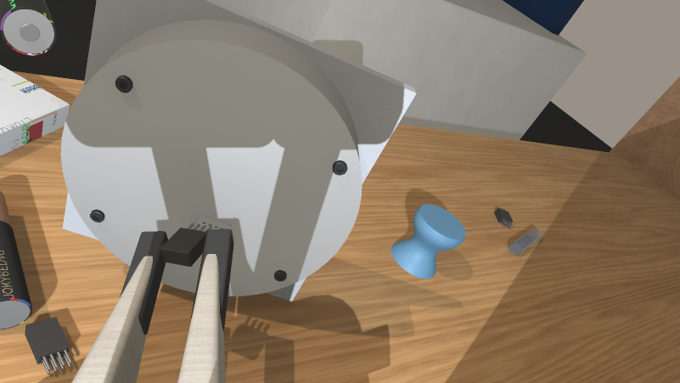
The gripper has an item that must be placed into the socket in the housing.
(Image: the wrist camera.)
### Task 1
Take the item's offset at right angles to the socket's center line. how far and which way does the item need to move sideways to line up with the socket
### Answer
3.8 mm right
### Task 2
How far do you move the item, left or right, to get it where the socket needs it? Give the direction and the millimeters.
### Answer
3.8 mm right
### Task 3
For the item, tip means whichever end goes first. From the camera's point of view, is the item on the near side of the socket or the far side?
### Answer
The near side.
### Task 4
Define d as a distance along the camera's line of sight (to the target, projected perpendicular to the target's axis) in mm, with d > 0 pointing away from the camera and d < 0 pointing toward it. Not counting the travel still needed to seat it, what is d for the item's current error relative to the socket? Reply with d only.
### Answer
-7.3
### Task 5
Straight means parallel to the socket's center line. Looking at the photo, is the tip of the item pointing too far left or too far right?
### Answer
It's pointing too far right.
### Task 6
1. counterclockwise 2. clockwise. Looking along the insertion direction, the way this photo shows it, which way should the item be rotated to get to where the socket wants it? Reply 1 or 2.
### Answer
2
